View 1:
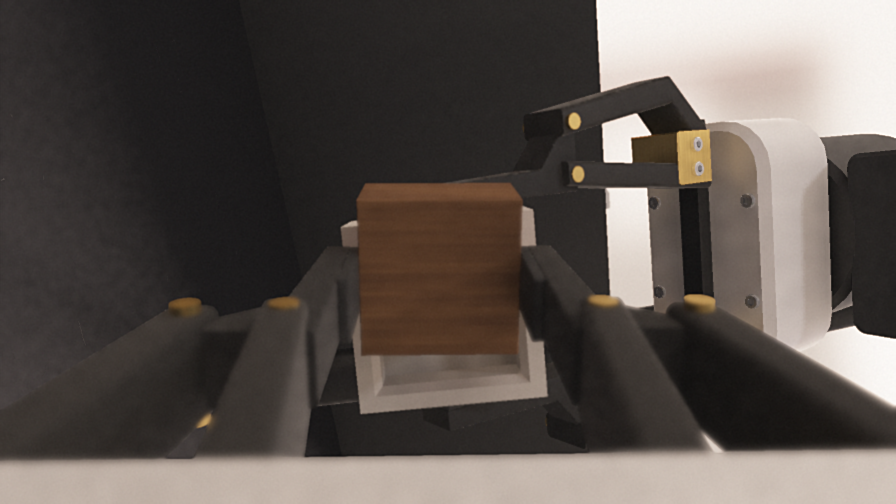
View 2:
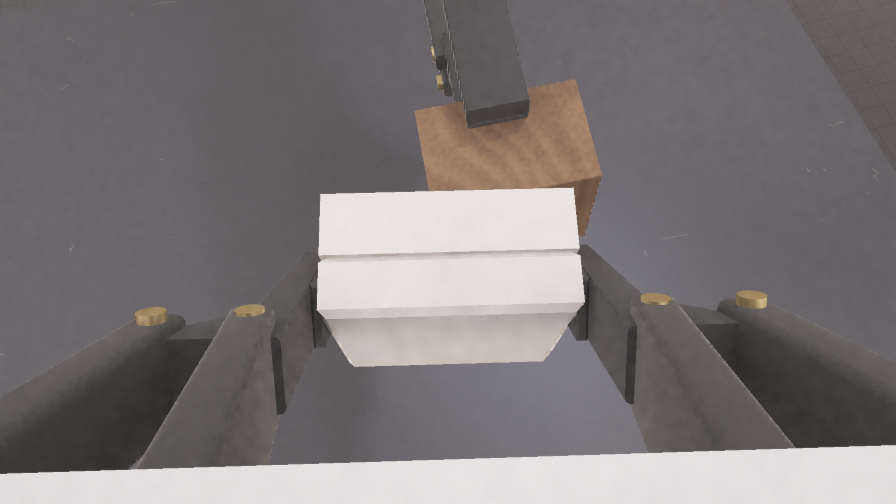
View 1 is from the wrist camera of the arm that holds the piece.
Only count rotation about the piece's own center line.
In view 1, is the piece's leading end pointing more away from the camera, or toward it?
Away
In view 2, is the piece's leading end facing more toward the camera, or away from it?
Toward
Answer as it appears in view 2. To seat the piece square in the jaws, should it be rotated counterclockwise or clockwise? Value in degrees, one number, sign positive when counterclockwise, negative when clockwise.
0
